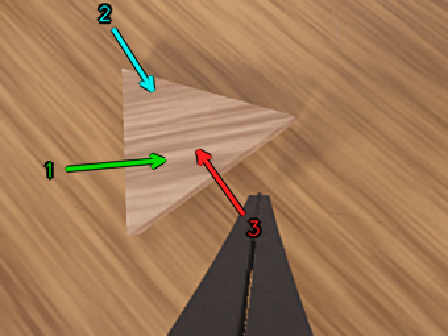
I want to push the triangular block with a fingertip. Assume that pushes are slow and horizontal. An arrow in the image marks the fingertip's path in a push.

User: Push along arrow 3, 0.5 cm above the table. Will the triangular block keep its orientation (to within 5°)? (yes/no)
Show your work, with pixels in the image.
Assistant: The push goes from [242, 213] to [198, 151].
In the image, it goes mostly up.
The center of mass is at [186, 138].
The push's line passes through the center of mass.
Pushing up, through the center of mass, slides it with almost no turn.
Answer: yes
